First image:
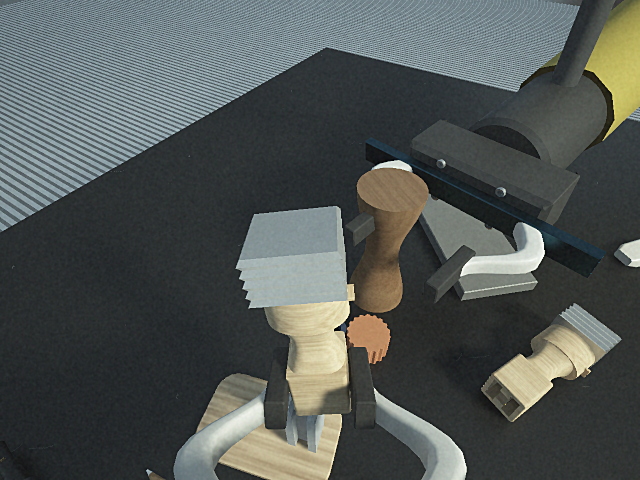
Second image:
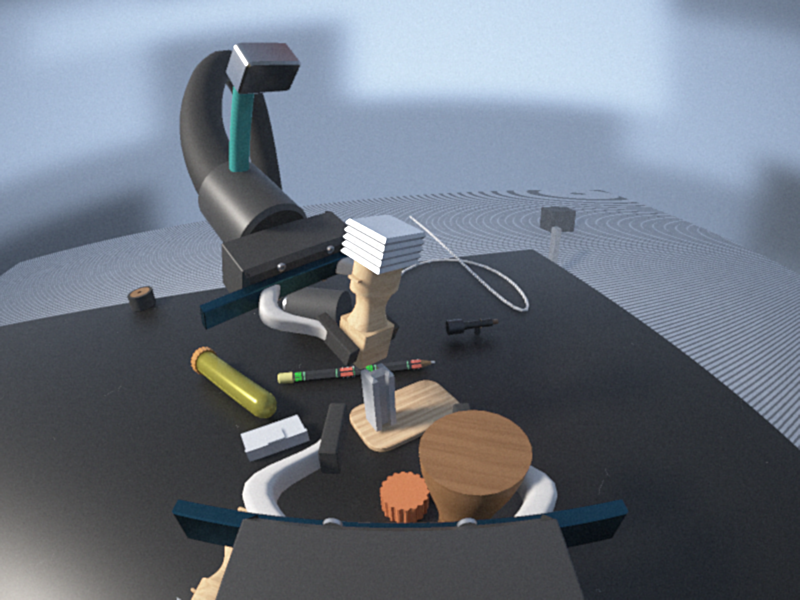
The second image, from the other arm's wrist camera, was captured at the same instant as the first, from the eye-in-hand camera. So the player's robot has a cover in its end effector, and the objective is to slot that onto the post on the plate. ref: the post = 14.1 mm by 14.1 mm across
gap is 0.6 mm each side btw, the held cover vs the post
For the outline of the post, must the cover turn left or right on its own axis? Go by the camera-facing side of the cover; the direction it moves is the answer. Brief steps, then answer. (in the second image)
Across its leading end, its midline runs from (349, 343) to (374, 363)
Matched to the post, that would run from (353, 341) to (370, 364)
So it's rolled about 16° right
So: left
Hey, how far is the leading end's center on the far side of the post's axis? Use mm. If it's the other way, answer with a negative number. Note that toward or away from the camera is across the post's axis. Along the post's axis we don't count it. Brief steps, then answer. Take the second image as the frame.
The second image: leading end at (361, 352), post at (377, 370)
The first image: leading end at (323, 390), post at (303, 400)
Let g be the gap along the axis, d the offset away from the second image's camera, and s the offset to the right in the second image
s ≈ -7.7 mm
In the second image it looks 10.2 mm out along the axis: 0.8 g + 0.61 d + 0.01 s = 10.2
In the first image it looks 2.8 mm out along the axis: 0.37 g - 0.64 d + 0.68 s = 2.8
Solving: g = 15.6 mm, d = -3.6 mm
So: -3.6
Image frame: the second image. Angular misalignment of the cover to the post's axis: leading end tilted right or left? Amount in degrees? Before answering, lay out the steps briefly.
Leading end at (361, 352)
50 mm back along its center line: (378, 270)
If it were straight, that would be at (353, 266)
The difference has a component of 24.1 px right
At about 2.1 px/mm, that's 24.1 / 2.1 = 11.5 mm
Its tail end leans asin(11.5 / 50) = 13° that way, so its leading end points left
So: left, 13°
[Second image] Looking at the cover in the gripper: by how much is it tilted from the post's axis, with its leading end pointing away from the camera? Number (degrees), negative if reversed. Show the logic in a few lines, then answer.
If it were straight, the cover would be seen about 56° from end-on
It's seen about 52° from end-on
Its tail end leans 56 - 52 = 4° toward the camera, so its leading end points away from the camera
So: 4
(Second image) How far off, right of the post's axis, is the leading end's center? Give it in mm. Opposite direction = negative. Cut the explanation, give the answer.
-7.7
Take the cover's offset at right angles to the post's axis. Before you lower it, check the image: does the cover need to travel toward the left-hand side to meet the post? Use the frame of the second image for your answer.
No
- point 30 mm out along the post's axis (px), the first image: (301, 366)
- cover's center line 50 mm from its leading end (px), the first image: (303, 292)
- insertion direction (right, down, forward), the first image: [0.00, 0.70, 0.72]
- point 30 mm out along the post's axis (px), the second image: (373, 325)
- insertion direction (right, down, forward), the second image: [0.03, 0.89, 0.45]
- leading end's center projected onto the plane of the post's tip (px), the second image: (363, 375)
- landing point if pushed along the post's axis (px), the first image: (323, 406)
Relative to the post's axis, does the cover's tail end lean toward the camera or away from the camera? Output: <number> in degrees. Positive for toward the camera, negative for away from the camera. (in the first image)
-12
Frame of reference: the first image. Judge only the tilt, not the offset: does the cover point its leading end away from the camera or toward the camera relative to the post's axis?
toward
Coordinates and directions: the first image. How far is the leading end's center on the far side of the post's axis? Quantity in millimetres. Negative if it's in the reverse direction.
-2.7
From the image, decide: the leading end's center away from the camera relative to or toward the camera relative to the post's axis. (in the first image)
toward
